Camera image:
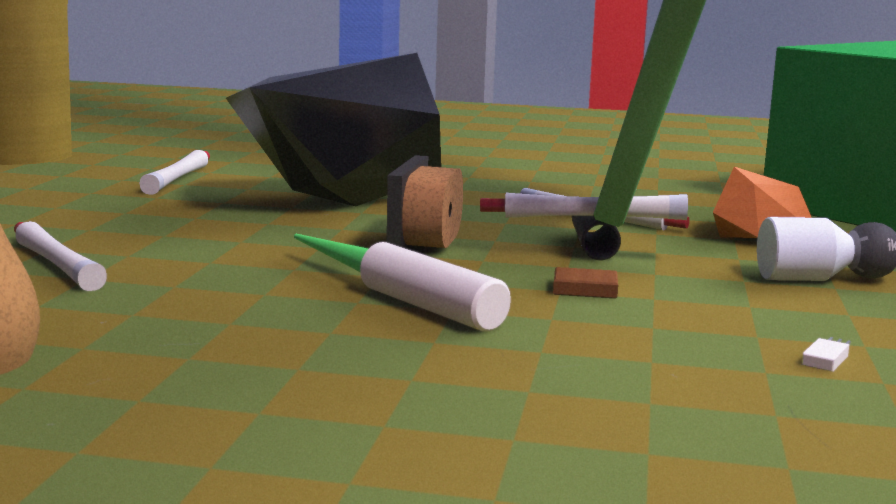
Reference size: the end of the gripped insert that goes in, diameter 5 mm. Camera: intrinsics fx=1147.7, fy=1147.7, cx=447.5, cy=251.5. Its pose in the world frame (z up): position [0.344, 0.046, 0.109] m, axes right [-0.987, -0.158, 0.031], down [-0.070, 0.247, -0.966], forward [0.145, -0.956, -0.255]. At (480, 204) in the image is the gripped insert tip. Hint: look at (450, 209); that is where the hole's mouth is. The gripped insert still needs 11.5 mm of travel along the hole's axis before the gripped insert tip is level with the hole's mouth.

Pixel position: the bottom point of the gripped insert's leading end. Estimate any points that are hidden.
(480, 211)

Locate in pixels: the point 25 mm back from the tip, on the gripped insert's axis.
(548, 205)

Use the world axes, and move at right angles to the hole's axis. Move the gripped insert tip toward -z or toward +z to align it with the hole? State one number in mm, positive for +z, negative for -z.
-2.8

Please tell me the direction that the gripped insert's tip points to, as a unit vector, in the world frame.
[1.00, 0.05, -0.04]

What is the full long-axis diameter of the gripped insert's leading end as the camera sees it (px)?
14

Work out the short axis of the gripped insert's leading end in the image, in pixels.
1

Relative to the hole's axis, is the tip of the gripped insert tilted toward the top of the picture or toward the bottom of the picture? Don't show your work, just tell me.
down

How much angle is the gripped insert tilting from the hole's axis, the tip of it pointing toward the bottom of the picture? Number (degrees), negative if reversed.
+4

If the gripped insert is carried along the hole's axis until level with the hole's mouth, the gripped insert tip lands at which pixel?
(449, 202)

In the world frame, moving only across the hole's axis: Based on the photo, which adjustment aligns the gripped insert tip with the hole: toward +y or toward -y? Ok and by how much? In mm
0.9 mm -y

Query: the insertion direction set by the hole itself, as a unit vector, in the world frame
[1.00, -0.04, 0.00]

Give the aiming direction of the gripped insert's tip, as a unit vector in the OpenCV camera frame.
[-0.99, -0.02, 0.11]

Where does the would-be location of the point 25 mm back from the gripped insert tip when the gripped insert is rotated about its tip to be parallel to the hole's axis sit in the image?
(547, 209)

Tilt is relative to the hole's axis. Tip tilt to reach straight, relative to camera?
5° away from the camera.
